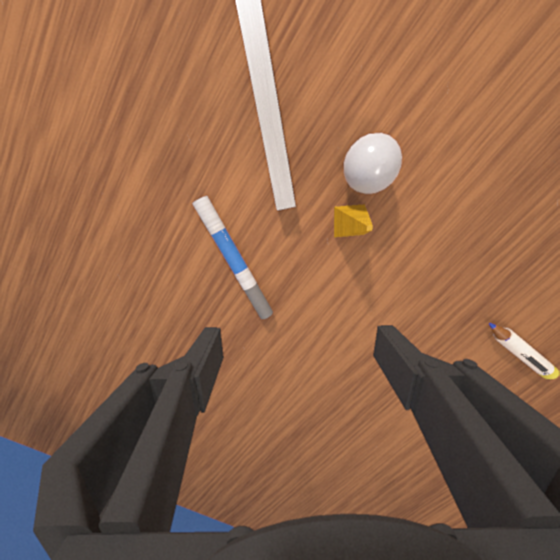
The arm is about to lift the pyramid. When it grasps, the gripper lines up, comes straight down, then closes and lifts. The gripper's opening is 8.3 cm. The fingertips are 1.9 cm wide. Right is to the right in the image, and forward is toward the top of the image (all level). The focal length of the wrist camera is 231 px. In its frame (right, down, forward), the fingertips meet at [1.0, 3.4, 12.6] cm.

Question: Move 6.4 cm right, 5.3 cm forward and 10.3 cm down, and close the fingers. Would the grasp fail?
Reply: No

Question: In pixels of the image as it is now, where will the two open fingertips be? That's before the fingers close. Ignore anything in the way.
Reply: [315, 223] and [408, 222]

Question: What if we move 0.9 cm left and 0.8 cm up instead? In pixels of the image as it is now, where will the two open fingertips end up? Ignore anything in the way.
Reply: [200, 352] and [363, 350]

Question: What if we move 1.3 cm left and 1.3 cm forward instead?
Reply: [194, 321] and [352, 319]

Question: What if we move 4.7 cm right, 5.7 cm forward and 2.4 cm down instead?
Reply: [308, 230] and [456, 228]

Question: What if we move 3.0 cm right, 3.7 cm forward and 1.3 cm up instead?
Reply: [276, 288] and [465, 286]
